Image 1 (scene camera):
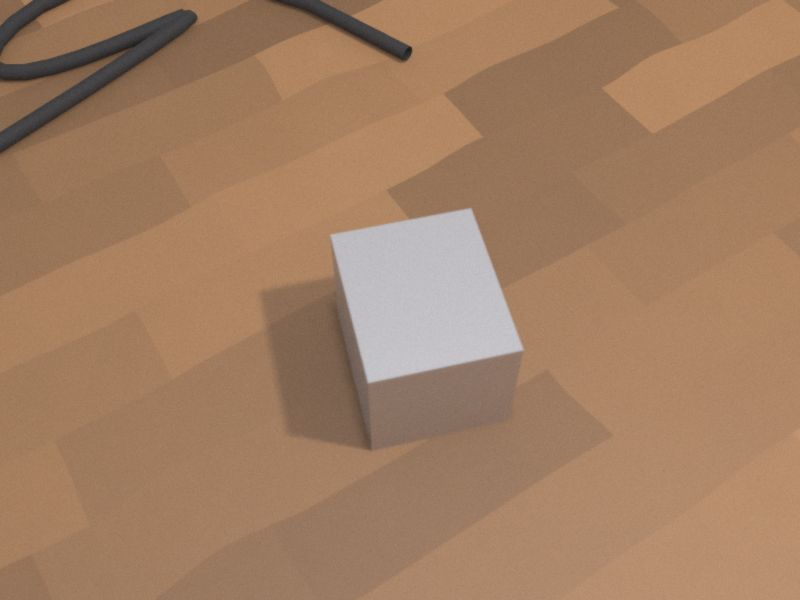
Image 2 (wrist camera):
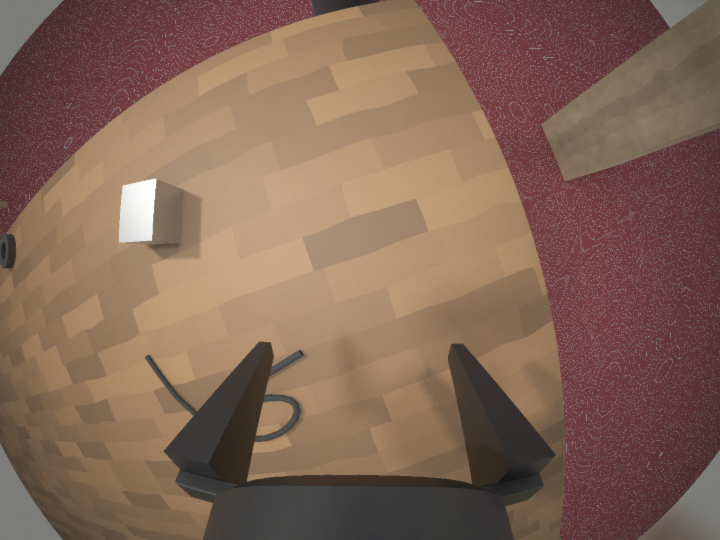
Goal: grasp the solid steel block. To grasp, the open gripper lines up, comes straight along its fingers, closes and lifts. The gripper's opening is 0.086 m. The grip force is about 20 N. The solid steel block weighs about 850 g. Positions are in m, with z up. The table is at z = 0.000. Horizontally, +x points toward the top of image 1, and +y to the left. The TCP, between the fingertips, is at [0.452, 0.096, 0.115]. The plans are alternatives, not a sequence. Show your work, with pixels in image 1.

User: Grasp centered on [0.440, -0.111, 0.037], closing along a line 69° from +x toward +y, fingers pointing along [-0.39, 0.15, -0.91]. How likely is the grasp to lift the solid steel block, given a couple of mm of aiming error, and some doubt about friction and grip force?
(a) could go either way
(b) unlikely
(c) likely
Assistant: Open fingertips: [273, 192] and [523, 268]
Their height above the table: 0.037 m
Way in: clear.
The fingers overlap it by 0.010 m from their tips.
They meet a corner or a slope.
That's too steep for friction to hold.
Answer: b

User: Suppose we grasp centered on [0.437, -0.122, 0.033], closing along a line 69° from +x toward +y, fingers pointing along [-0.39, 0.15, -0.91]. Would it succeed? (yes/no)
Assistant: Open fingertips: [307, 207] and [557, 284]
Their height above the table: 0.033 m
Way in: clear.
The fingers overlap it by 0.014 m from their tips.
They meet a corner or a slope.
That's too steep for friction to hold.
Answer: no

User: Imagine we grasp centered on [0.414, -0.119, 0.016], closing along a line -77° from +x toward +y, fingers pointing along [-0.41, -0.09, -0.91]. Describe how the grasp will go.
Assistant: Open fingertips: [287, 359] and [545, 308]
Their height above the table: 0.016 m
Way in: clear.
The fingers overlap it by 0.034 m from their tips.
Width at the pads: 0.045 m
Once gripped, the pads press on it head-on.
Weight: about 850 g
Center of mass: [421, 329]
The pads can hold that.
Answer: It's held firmly, and lifts cleanly.

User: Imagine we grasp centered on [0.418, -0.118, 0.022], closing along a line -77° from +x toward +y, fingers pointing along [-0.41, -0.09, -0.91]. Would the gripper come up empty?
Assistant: Open fingertips: [283, 337] and [543, 287]
Their height above the table: 0.022 m
Way in: clear.
The fingers overlap it by 0.027 m from their tips.
Width at the pads: 0.045 m
Once gripped, the pads press on it head-on.
Weight: about 850 g
Center of mass: [421, 329]
The pads can hold that.
Answer: No.

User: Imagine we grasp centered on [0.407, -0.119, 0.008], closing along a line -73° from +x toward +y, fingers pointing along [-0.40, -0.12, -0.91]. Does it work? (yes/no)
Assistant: Open fingertips: [292, 398] and [543, 333]
Their height above the table: 0.008 m
Way in: clear.
The fingers overlap it by 0.042 m from their tips.
Width at the pads: 0.046 m
Once gripped, the pads press on it head-on.
Weight: about 850 g
Center of mass: [421, 329]
The pads can hold that.
Answer: yes

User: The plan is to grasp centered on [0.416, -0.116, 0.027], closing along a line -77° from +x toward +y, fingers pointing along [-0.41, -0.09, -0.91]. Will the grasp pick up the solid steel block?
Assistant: Open fingertips: [274, 335] and [539, 285]
Their height above the table: 0.027 m
Way in: clear.
The fingers overlap it by 0.021 m from their tips.
Width at the pads: 0.045 m
Once gripped, the pads press on it head-on.
Weight: about 850 g
Center of mass: [421, 329]
The pads can hold that.
Answer: Yes

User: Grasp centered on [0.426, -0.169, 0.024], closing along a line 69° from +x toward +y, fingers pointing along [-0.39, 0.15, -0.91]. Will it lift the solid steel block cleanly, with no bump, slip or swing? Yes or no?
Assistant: Open fingertips: [449, 249] and [706, 328]
Their height above the table: 0.024 m
Way in: a finger hits the solid steel block at [450, 229].
Answer: No
